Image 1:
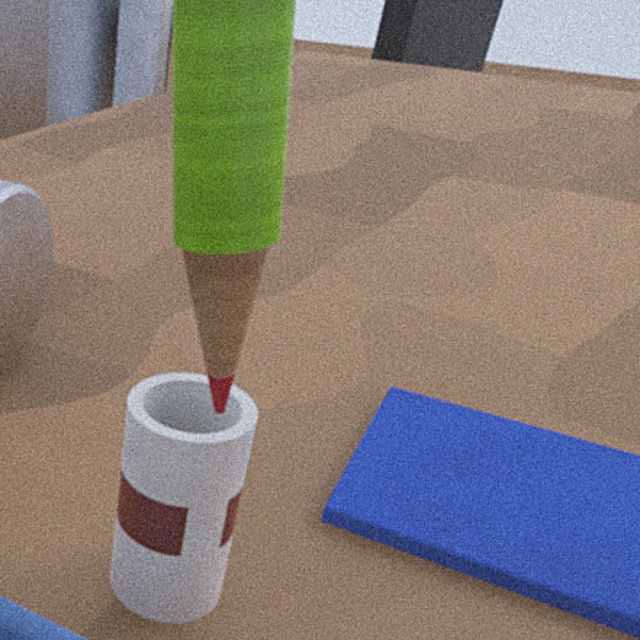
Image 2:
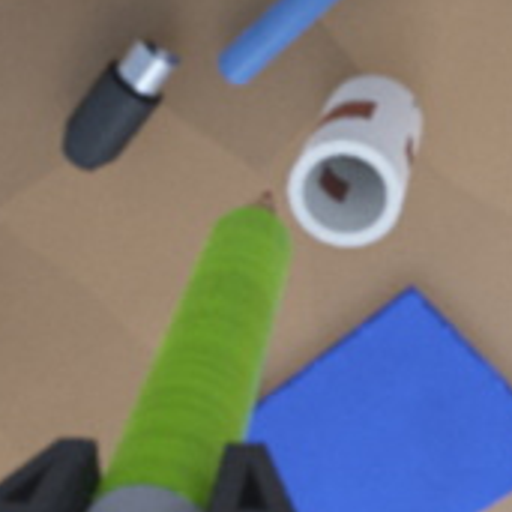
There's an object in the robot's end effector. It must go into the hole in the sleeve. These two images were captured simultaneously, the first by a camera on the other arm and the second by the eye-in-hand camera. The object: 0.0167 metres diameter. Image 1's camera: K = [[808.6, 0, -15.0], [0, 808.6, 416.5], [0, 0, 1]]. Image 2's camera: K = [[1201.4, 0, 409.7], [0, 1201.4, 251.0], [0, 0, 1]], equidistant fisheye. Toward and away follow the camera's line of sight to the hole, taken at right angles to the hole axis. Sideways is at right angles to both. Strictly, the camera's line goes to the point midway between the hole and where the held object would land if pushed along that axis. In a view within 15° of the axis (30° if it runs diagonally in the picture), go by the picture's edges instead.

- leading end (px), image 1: [219, 411]
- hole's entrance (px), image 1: [191, 405]
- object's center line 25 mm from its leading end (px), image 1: [224, 280]
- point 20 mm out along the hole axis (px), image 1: [205, 317]
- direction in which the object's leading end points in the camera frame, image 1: [0.11, 0.87, 0.49]
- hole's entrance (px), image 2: [344, 194]
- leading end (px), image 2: [268, 194]
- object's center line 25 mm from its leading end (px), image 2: [254, 233]
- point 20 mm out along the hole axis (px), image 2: [330, 230]
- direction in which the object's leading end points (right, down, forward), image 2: [0.00, -0.36, 0.93]
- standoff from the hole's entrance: 9.2 mm
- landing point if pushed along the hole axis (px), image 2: [276, 179]
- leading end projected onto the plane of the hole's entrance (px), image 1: [212, 452]
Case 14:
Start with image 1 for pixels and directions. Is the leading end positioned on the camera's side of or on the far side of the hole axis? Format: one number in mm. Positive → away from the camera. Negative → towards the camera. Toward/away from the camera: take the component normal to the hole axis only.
-15.2
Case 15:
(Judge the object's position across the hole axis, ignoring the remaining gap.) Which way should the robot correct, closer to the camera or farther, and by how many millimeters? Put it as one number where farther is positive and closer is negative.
+15.2 mm
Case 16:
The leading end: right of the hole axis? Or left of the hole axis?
right
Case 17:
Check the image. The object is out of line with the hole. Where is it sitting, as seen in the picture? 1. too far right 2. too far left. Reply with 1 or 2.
1
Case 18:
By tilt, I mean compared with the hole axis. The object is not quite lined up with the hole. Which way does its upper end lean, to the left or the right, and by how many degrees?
To the left, 7°
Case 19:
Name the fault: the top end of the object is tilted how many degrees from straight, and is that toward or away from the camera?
3 degrees away from the camera
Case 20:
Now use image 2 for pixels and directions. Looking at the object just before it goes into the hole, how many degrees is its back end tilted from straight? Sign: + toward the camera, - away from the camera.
+7°
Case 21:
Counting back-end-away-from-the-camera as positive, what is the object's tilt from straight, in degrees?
-7 degrees
